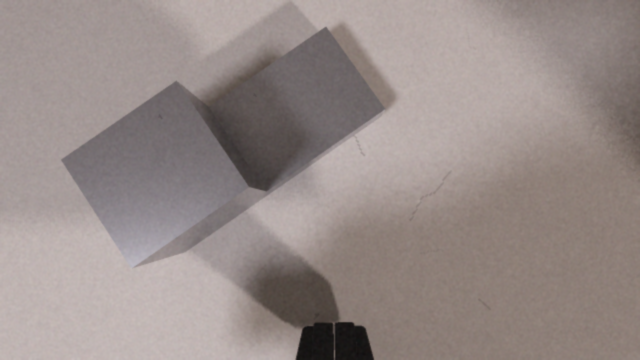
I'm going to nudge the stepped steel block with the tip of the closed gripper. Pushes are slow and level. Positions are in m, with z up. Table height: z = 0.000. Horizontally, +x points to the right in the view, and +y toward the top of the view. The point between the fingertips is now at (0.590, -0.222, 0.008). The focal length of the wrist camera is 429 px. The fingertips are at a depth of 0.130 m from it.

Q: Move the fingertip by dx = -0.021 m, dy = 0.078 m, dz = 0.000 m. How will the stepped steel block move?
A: It slides, and turns counterclockwise by about 45° (seen from above).

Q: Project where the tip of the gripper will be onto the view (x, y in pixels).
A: (268, 88)
